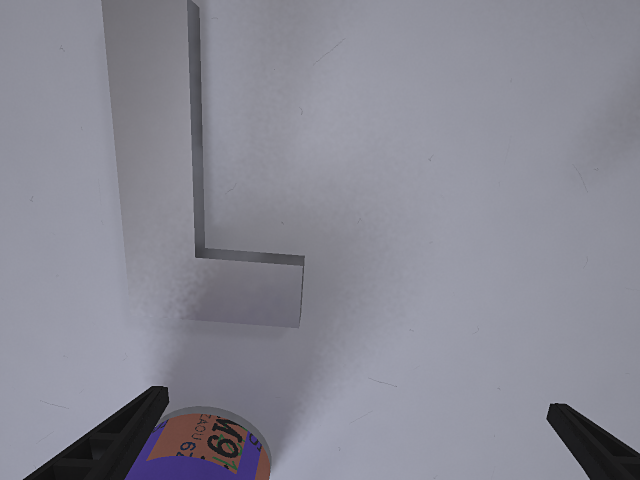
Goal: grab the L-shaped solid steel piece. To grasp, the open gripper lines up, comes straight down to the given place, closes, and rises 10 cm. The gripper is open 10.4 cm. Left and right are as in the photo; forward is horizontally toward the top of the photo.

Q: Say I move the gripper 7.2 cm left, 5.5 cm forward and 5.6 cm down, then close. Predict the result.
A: It's held firmly, and lifts cleanly.

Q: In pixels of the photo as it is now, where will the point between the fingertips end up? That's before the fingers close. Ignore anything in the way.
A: (162, 175)

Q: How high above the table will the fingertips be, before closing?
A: 0.6 cm
